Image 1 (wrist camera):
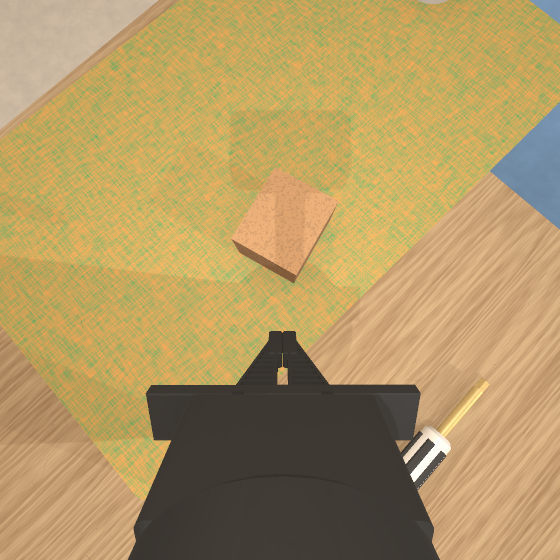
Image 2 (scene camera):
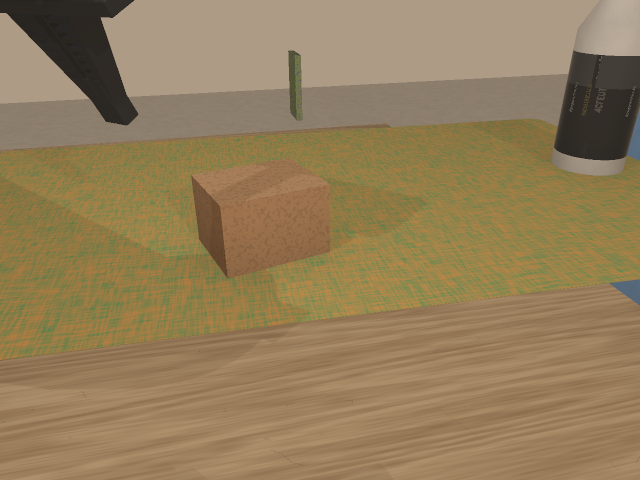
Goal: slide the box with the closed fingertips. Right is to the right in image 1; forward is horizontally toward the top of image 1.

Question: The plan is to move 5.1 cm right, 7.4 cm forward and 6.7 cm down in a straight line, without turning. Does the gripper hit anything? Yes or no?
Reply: No
